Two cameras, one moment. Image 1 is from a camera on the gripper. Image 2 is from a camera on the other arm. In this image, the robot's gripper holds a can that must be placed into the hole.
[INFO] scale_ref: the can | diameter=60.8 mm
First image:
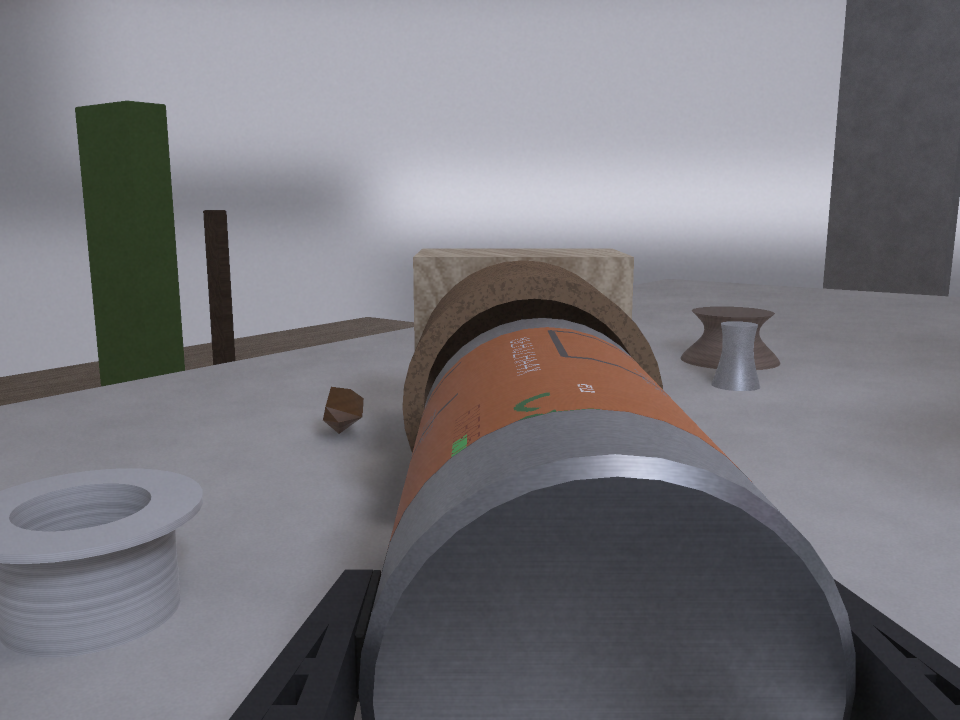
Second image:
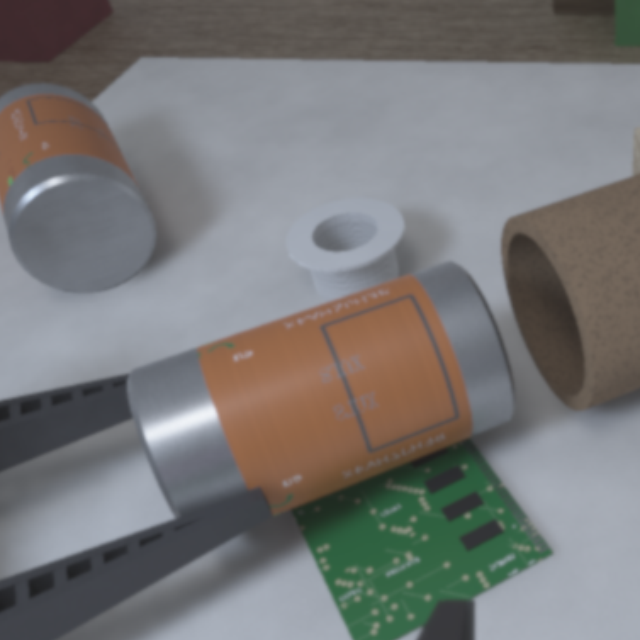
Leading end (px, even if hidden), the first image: x=539, y=434
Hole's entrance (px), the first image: x=533, y=407
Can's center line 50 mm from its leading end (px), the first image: x=558, y=506
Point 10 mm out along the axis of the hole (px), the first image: x=535, y=416
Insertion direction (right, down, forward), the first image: [0.00, -0.20, 0.98]
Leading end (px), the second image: x=481, y=340
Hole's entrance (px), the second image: x=544, y=315
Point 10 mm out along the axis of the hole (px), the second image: x=519, y=325
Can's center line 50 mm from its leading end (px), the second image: x=348, y=389
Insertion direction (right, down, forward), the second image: [0.91, -0.35, 0.24]
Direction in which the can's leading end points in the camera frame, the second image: [0.90, -0.35, 0.24]
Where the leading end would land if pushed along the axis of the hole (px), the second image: x=544, y=317
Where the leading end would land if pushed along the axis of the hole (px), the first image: x=533, y=409
